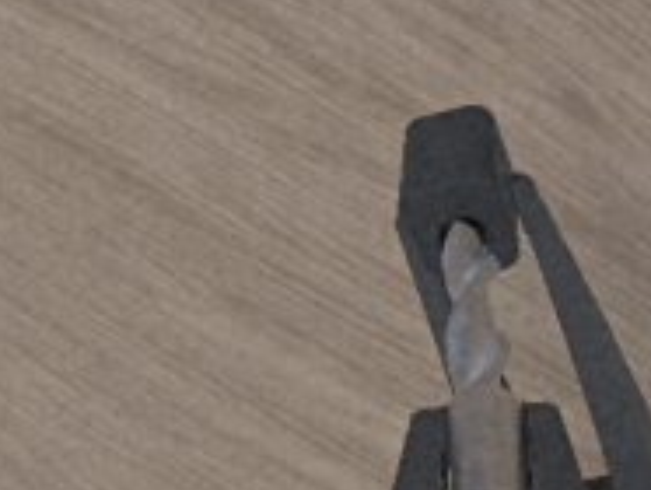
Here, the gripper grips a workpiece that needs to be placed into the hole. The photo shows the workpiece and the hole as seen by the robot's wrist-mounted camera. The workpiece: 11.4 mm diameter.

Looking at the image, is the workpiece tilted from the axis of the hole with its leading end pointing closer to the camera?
No
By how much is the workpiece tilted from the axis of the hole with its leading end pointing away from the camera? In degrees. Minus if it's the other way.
15
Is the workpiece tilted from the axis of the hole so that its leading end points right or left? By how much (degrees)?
3 degrees left
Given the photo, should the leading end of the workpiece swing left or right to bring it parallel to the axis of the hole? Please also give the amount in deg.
3 degrees right
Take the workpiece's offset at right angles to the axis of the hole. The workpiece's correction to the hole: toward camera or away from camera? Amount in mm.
Away from camera, 6.9 mm.
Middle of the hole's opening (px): [465, 239]
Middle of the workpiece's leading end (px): [468, 242]
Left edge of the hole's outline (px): [437, 239]
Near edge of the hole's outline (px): [465, 219]
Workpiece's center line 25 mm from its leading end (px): [474, 306]
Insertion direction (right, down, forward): [0.09, -0.77, 0.63]
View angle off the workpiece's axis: 29 degrees
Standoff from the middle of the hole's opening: 8.2 mm
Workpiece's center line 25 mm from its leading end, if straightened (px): [467, 331]
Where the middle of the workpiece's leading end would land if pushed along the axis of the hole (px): [468, 216]
